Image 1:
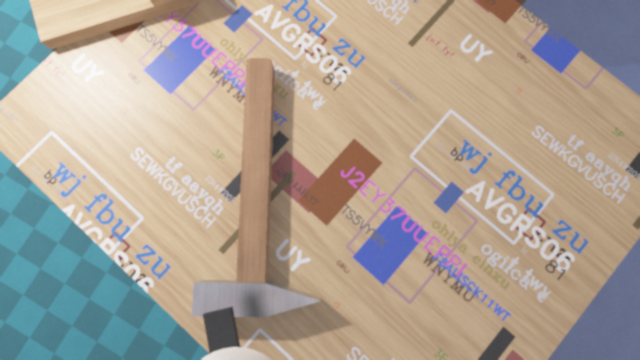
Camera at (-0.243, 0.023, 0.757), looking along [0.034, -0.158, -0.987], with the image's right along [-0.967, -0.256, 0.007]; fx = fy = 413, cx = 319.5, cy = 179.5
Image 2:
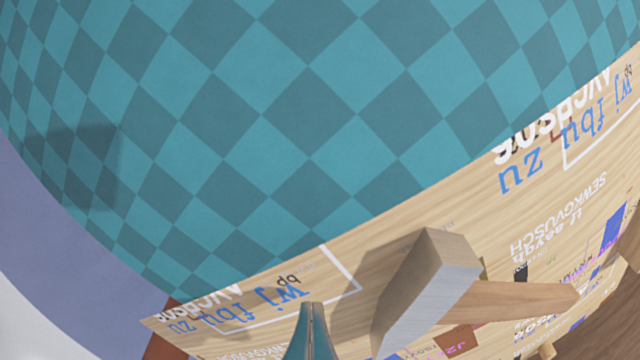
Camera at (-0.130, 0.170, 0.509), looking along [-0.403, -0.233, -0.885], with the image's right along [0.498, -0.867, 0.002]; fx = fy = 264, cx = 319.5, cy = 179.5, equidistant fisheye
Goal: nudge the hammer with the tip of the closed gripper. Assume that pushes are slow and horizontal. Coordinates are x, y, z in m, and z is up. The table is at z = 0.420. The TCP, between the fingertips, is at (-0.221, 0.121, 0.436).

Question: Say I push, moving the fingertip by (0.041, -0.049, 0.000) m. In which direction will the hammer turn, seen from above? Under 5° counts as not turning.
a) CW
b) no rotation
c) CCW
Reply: a

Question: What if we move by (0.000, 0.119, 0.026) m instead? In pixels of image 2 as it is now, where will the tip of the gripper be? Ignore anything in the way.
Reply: (46, 224)

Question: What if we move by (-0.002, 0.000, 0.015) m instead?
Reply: (308, 333)

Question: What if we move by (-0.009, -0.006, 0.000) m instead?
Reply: (312, 316)
